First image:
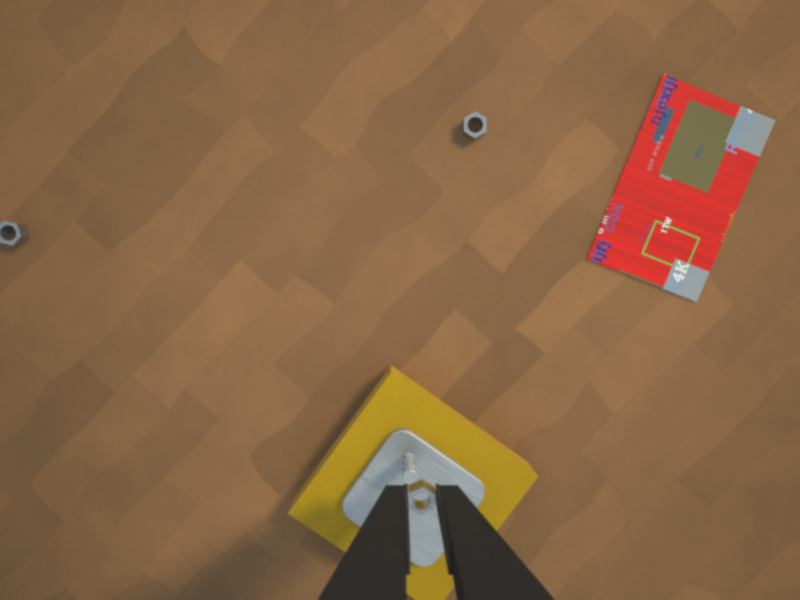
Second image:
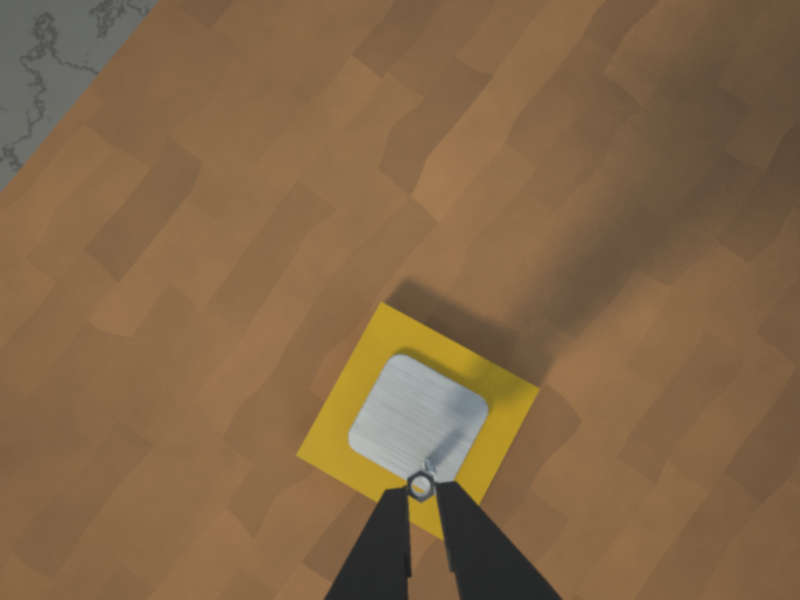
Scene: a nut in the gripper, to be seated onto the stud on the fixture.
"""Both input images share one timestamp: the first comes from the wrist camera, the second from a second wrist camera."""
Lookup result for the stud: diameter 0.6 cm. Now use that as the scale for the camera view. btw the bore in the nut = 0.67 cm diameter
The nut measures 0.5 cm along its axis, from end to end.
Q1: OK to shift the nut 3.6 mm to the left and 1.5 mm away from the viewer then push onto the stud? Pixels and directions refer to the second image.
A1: Not yet. That move goes the wrong way. Swing the nut's rear end 5.9° away from the viewer, pivoting on its leading end. Shift the nut 3.6 mm to the right and 1.5 mm away from the viewer. Then push it straight on.
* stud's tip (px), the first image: [409, 477]
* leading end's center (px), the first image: [420, 492]
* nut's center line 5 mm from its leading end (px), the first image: [421, 501]
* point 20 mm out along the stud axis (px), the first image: [412, 506]
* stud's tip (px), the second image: [430, 478]
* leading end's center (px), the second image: [420, 483]
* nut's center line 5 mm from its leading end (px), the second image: [420, 486]
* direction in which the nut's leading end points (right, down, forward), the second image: [0.05, 0.17, 0.98]
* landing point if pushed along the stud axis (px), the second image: [420, 475]
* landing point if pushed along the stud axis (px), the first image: [419, 481]
